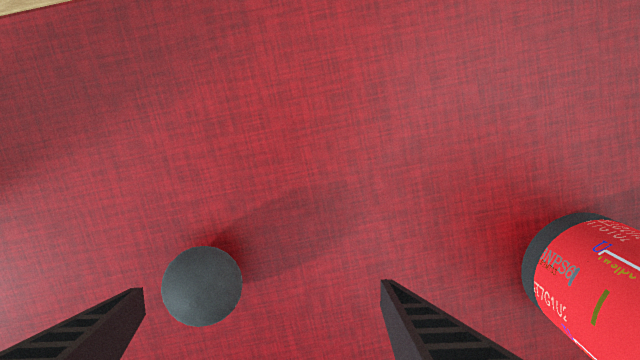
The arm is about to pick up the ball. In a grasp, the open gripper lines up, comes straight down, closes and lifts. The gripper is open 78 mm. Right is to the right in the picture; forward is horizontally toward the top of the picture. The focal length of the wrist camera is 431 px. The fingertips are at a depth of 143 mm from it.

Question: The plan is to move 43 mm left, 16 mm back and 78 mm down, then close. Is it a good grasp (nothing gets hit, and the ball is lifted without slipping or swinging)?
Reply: No

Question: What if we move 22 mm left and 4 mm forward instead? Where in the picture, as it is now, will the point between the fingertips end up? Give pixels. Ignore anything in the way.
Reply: (196, 287)

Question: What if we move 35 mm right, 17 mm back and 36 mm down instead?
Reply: (355, 292)

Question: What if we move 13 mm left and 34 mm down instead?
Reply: (240, 259)

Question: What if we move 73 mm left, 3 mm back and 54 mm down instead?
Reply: (112, 248)

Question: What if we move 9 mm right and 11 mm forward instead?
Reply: (291, 264)

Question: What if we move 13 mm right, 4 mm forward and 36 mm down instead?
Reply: (303, 245)

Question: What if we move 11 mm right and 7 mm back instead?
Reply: (295, 316)
